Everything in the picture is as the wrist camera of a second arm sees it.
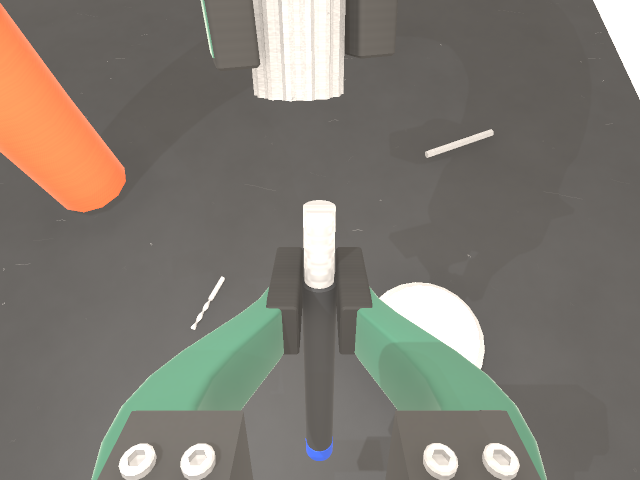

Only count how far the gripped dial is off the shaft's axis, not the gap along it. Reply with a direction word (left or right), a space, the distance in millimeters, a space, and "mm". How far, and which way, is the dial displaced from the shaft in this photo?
left 4.5 mm
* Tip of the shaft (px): (319, 206)
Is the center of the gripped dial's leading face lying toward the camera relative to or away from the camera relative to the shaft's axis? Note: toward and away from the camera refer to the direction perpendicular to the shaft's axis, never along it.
Toward
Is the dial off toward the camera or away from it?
toward
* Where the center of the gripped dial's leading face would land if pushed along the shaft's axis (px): (301, 208)
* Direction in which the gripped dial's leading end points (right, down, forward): [0.01, 0.87, 0.50]
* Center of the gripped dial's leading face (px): (298, 93)
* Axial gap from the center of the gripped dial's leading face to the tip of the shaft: 27.6 mm
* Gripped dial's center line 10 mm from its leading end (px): (297, 41)
